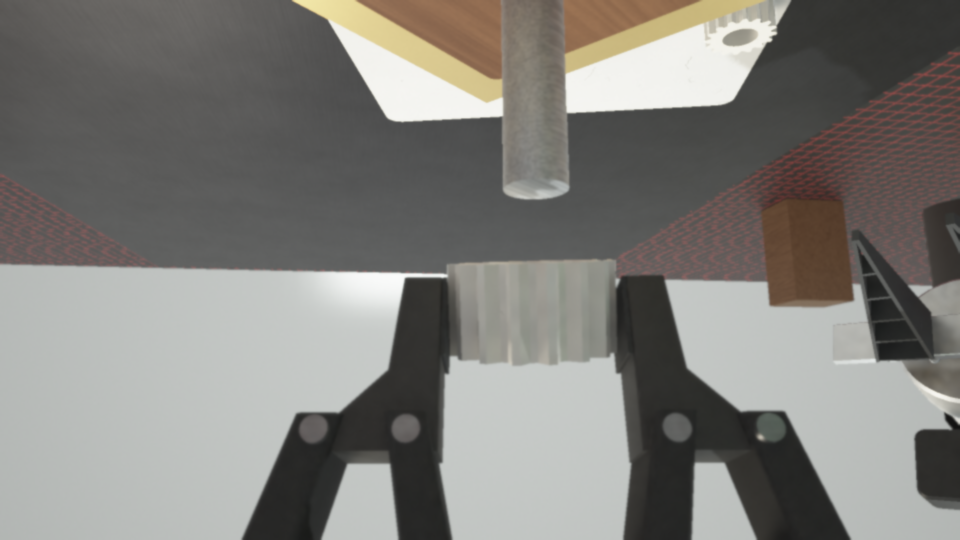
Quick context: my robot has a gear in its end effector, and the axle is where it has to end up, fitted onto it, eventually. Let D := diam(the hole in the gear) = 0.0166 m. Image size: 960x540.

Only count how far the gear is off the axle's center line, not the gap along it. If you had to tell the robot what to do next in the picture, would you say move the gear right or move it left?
I'd say move it right.
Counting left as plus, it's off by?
1 mm
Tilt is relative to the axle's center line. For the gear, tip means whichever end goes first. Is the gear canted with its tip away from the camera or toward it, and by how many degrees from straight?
Tip toward the camera, 13°
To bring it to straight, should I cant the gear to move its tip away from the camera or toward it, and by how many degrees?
Tip away from the camera, 13°
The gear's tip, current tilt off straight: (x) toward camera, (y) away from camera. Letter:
x
